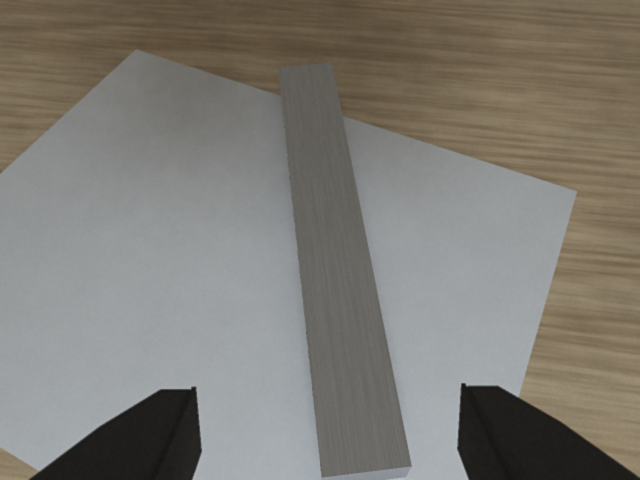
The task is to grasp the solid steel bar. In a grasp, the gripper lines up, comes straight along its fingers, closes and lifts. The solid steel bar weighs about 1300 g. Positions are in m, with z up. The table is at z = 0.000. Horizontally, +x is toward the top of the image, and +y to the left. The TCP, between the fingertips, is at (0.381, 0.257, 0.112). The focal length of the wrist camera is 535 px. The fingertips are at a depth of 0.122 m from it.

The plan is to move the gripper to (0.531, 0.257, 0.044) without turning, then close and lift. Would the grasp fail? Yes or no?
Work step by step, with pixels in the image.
Open fingertips: (267, 149) and (388, 147)
Their height above the table: 0.044 m
Way in: clear.
Between the pads: nothing. They close 0.023 m to the side of it.
Answer: Yes

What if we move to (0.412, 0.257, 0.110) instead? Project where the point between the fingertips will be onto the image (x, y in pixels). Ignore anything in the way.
(327, 302)

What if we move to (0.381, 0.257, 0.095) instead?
(329, 438)

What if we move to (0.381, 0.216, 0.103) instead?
(502, 428)

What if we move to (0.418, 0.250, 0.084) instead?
(350, 324)
